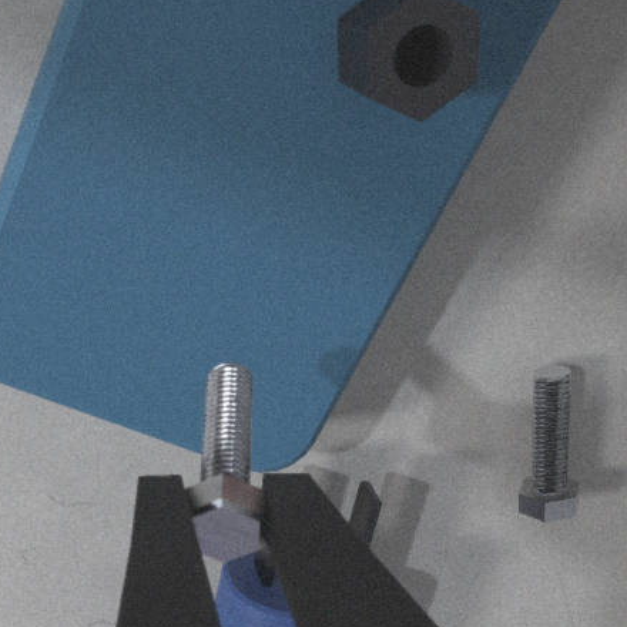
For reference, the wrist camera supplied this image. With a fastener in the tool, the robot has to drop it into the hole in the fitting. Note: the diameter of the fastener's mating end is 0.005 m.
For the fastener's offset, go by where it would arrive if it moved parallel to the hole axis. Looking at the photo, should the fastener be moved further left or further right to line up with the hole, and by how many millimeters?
Further right, 18 mm
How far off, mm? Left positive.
18 mm
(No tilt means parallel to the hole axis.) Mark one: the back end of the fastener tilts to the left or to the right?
left
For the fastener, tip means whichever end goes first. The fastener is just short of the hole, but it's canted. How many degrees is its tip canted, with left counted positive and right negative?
-9°
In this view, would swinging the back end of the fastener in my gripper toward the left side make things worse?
Yes
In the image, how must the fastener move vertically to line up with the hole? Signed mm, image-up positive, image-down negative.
+31 mm
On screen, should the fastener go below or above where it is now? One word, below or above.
above
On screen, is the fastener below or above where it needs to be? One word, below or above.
below
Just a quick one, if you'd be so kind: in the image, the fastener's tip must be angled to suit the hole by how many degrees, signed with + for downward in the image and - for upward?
+18°
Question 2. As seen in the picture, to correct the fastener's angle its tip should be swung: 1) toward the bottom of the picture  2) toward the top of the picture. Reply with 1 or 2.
1
